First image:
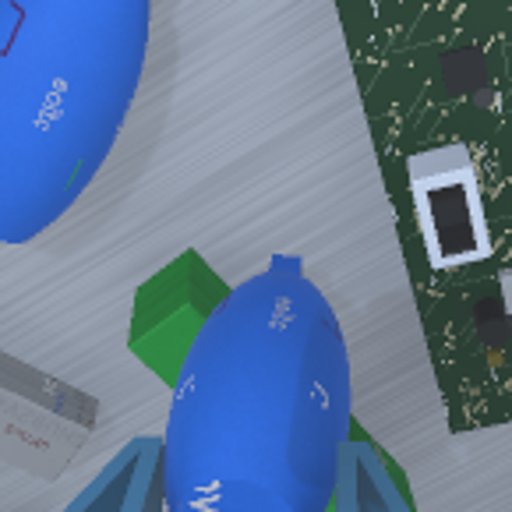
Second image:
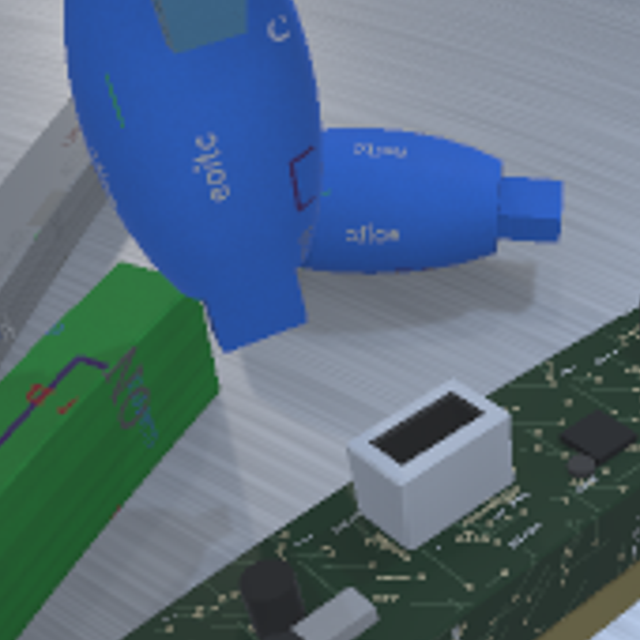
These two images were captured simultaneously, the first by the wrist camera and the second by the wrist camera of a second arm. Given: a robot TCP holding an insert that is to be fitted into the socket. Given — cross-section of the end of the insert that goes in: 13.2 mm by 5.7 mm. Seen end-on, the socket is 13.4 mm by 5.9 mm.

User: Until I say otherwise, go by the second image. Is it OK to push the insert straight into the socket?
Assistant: Not yet. Tilt the insert's back end 3° nearer to the camera, pivoting on its tip. Turn it 17° anticlockwise, as seen from its back end. Shift the insert 20.0 mm to the right and 26.7 mm nearer to the camera. Then slide it straight in.

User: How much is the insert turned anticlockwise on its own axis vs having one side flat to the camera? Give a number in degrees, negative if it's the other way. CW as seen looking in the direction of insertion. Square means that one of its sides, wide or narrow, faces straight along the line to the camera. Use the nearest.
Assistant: 9
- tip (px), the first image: (288, 283)
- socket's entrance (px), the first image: (452, 220)
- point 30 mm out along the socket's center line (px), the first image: (472, 304)
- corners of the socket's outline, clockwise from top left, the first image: (429, 193), (460, 185), (474, 247), (444, 255)
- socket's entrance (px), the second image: (427, 427)
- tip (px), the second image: (260, 330)
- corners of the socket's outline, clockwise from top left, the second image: (374, 442), (451, 394), (480, 413), (402, 462)
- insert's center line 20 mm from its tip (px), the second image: (228, 213)
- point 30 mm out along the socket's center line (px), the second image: (401, 233)
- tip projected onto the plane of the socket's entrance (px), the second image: (264, 344)
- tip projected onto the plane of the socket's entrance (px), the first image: (288, 277)
